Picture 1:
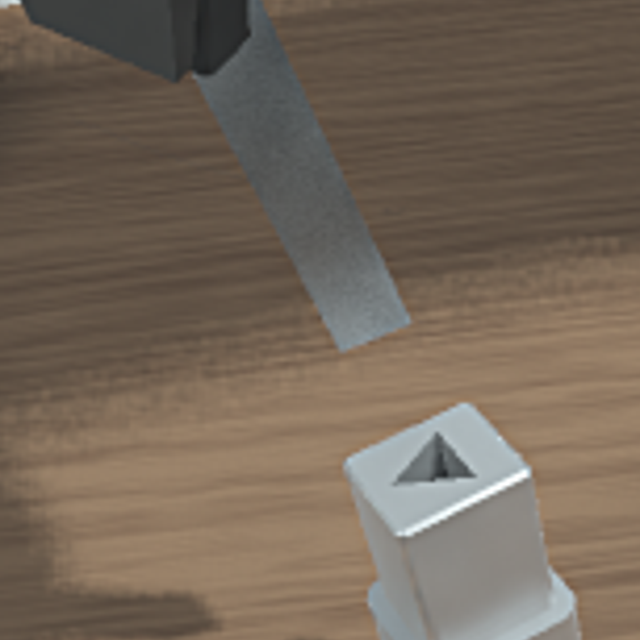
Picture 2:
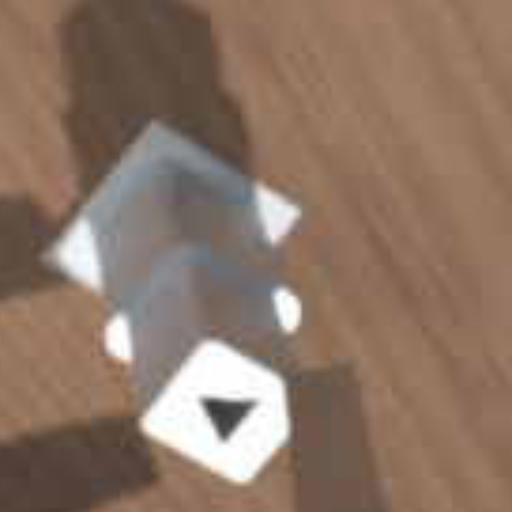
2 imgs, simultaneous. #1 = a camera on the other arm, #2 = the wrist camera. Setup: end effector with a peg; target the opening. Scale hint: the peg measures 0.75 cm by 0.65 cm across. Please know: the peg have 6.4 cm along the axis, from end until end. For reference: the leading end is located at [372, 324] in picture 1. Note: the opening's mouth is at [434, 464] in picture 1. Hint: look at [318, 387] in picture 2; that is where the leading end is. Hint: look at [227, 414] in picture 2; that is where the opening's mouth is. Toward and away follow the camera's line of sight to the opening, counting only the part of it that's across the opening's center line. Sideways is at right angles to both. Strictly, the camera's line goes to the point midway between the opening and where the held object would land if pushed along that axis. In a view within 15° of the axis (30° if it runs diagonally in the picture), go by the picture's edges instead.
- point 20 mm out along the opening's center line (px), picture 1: [392, 299]
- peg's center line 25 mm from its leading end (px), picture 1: [266, 113]
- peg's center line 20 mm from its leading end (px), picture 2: [335, 484]
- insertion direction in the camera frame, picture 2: [0.00, -0.52, 0.86]
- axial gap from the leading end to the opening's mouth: 9.7 mm
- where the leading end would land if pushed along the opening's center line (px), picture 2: [300, 340]
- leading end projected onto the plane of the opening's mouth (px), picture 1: [392, 399]

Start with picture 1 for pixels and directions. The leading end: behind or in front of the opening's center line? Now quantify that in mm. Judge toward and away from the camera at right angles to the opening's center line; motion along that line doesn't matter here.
behind, 11.4 mm

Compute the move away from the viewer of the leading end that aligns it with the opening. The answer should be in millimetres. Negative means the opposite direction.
-11.4

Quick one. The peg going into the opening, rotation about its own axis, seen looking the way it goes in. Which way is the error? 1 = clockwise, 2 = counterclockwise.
2

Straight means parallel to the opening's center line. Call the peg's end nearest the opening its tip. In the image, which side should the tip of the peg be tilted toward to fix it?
Left

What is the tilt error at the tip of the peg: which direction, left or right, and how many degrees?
Right, 9°

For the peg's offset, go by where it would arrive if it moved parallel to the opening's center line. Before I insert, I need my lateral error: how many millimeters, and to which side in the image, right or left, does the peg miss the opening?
2.4 mm, left

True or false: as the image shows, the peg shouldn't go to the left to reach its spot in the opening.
True

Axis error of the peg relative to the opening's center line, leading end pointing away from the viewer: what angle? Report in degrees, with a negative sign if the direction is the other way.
3

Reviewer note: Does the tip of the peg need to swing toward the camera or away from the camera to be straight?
The tip needs to swing 3° toward the camera.
